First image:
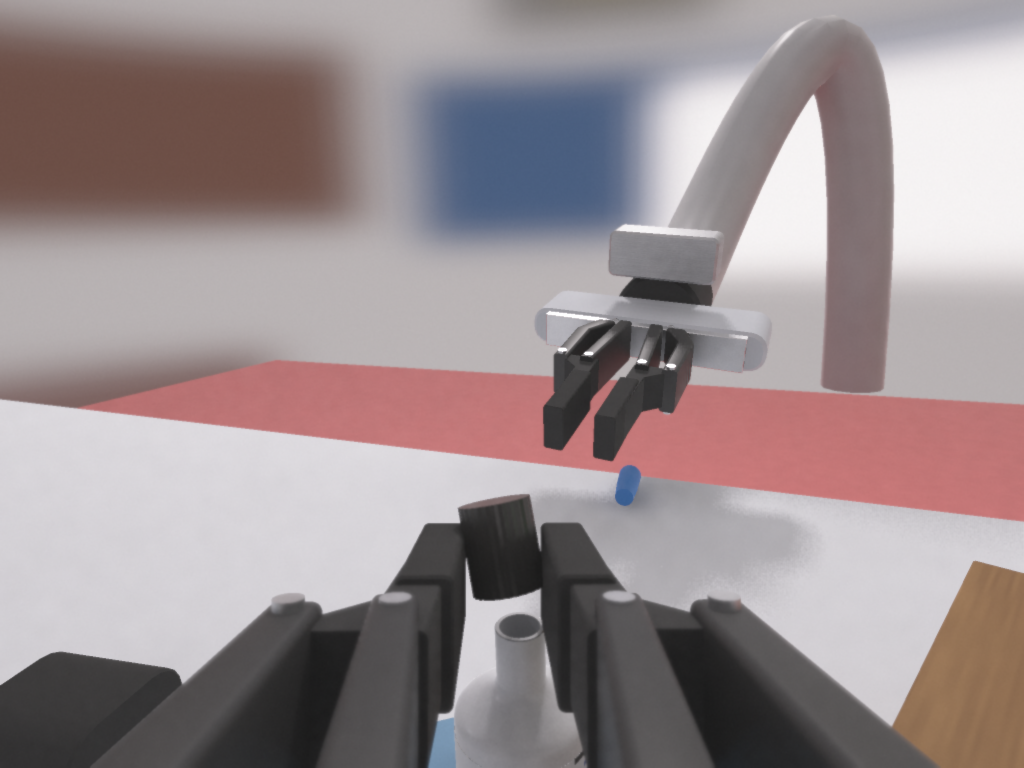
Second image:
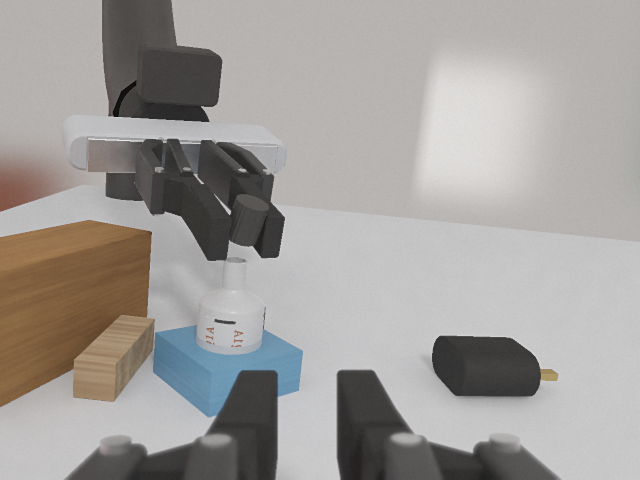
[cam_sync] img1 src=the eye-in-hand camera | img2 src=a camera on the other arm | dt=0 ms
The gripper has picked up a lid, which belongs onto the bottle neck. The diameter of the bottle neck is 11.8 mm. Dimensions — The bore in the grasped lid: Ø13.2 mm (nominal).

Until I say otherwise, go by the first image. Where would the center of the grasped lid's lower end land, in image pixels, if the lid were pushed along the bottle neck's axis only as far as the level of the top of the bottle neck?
(510, 632)
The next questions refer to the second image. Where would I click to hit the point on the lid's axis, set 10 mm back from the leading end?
(246, 220)
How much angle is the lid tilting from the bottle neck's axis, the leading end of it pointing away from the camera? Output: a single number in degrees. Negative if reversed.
14
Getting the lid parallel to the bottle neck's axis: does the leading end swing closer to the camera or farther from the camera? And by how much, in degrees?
14° closer
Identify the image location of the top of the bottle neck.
(235, 260)
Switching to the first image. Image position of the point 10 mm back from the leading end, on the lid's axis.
(501, 545)
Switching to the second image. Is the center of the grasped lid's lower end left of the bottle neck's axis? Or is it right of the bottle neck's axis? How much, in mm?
1.1 mm right
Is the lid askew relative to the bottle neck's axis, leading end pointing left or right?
left
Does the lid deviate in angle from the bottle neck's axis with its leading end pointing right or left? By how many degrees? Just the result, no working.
14° left
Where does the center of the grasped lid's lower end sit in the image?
(239, 237)
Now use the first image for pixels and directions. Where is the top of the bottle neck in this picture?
(519, 625)
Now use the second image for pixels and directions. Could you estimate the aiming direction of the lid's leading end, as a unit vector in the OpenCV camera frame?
[-0.36, 0.85, 0.37]
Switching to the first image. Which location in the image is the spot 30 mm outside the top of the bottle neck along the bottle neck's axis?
(516, 504)
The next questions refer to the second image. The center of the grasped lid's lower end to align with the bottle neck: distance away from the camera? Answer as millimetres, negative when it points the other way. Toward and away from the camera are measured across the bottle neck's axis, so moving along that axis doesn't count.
-3.1
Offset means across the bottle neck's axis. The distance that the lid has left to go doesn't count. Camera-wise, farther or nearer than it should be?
Farther
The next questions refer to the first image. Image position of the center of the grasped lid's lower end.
(509, 589)
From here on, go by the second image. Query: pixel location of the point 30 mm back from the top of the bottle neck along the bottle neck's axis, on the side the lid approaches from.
(240, 200)
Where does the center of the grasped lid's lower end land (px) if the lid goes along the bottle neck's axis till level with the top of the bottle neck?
(238, 258)
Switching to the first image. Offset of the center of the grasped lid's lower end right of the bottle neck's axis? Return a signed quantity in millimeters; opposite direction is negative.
-2.1
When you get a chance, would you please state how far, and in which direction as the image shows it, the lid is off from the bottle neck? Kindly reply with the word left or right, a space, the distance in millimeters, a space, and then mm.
left 2.1 mm
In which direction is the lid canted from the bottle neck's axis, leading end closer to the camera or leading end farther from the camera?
closer
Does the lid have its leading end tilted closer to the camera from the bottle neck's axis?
yes
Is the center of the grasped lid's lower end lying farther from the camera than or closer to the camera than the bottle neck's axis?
closer
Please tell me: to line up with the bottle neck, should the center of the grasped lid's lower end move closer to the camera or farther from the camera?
farther
